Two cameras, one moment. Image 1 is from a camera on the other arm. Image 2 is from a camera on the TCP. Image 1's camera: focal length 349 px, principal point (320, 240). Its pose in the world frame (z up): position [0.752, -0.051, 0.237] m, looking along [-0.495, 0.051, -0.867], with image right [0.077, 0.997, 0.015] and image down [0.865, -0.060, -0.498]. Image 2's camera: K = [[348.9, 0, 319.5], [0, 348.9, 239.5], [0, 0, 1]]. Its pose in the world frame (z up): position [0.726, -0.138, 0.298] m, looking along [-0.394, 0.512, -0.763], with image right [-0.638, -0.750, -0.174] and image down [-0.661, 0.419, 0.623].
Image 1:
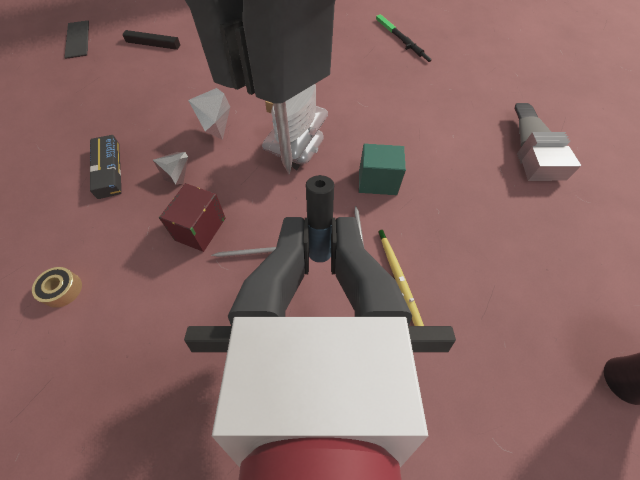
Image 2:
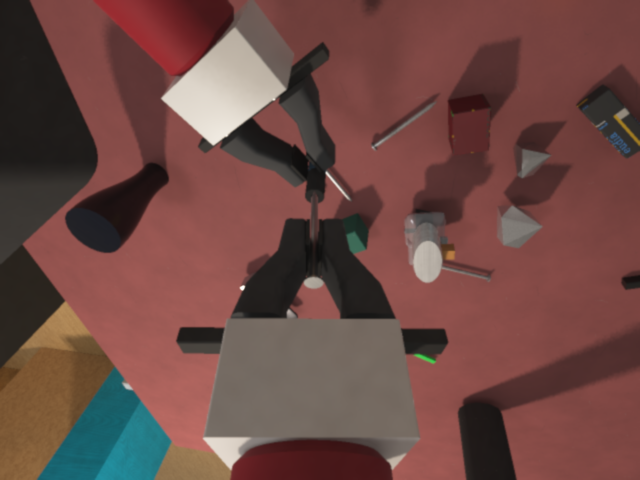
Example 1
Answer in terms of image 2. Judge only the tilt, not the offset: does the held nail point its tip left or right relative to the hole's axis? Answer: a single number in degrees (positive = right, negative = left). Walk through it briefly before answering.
Tip at (314, 191)
50 mm back along its center line: (313, 268)
If it were straight, that would be at (307, 268)
The difference has a component of 6.8 px right
At about 2.39 px/mm, that's 6.8 / 2.39 = 2.8 mm
Its back end leans asin(2.8 / 50) = 3° that way, so its tip points left
Answer: -3
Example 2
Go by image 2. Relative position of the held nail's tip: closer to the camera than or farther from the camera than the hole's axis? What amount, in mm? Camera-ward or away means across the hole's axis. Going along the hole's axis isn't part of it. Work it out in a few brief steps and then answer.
Image 2: tip at (314, 191), hole at (314, 196)
Image 1: tip at (289, 173), hole at (319, 183)
Let g be the gap along the axis, d the offset away from image 2's camera, and s the offset to the right in image 2
s ≈ -0.3 mm
In image 2 it looks -2.7 mm out along the axis: 0.65 g + 0.76 d = -2.7
In image 1 it looks -10.5 mm across the axis (right is positive): 0.67 d - 0.75 s = -10.5
Solving: g = 14.6 mm, d = -16.0 mm
Answer: closer, 16.0 mm
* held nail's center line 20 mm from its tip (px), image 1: (281, 119)
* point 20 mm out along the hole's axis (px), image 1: (319, 139)
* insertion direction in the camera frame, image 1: [0.00, 0.65, 0.76]
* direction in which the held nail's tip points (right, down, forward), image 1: [0.04, 0.68, 0.74]
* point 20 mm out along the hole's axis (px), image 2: (312, 221)
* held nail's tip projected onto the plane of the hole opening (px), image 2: (316, 174)
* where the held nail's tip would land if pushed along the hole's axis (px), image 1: (291, 205)
